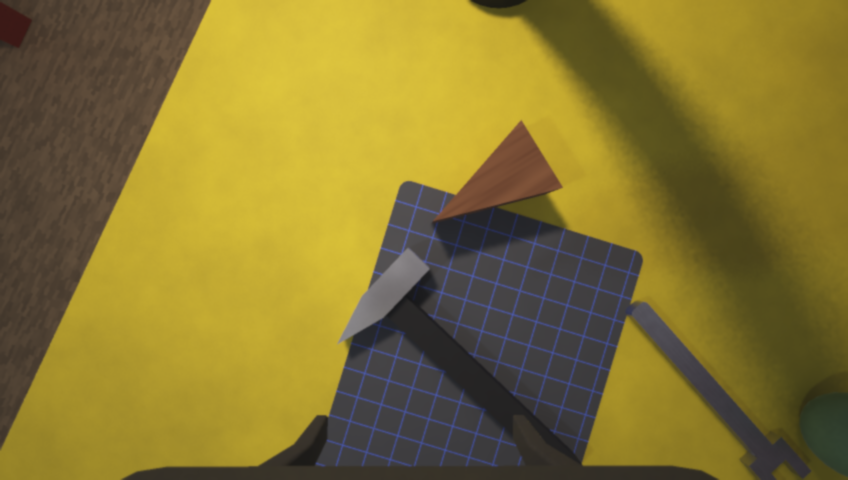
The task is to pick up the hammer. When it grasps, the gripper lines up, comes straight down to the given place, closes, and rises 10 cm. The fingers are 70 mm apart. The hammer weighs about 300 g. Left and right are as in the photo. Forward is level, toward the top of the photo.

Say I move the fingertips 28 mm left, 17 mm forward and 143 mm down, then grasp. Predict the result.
It's held firmly, and lifts cleanly.

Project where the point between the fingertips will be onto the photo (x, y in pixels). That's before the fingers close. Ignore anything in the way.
(384, 311)

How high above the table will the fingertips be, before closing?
12 mm

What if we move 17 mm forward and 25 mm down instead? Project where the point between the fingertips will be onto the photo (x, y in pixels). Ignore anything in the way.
(420, 362)

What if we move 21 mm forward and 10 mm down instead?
(420, 362)

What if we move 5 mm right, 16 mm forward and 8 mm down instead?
(433, 377)
